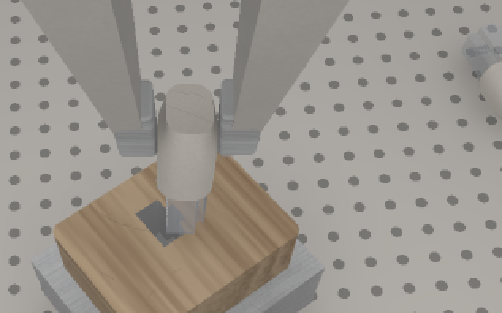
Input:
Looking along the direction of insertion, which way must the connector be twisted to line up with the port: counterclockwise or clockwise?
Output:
counterclockwise

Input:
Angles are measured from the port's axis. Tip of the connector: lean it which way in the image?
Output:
Right

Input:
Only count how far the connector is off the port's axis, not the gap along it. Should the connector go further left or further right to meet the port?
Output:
left

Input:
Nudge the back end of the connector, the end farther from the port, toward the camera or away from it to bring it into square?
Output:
Toward the camera

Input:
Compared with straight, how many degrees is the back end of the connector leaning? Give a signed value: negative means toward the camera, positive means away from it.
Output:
+3°

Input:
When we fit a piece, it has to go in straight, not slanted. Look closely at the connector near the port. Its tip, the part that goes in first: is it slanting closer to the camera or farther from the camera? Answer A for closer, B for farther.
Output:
A

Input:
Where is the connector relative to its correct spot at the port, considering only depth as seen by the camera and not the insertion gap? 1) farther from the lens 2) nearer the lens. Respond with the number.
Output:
2
